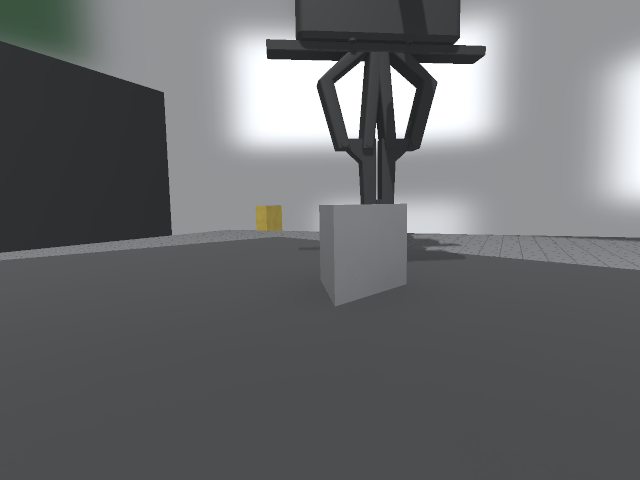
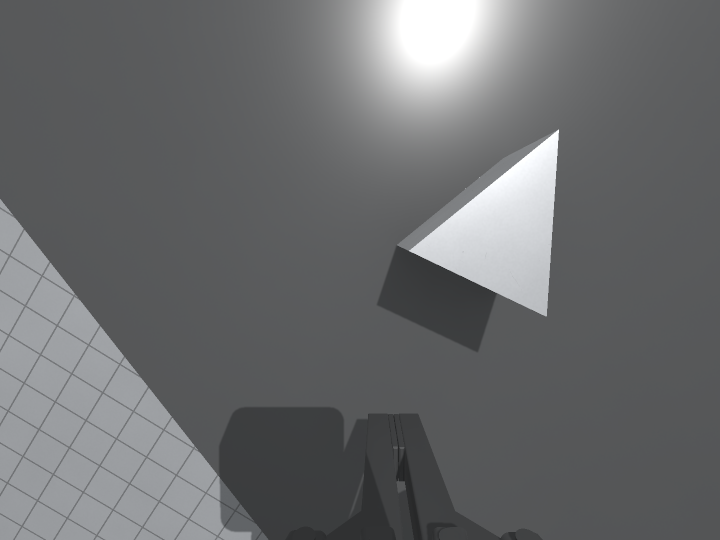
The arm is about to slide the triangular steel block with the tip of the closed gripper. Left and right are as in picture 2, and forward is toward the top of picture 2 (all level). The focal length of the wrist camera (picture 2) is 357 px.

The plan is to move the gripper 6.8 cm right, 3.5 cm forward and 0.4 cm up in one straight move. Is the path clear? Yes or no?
Yes
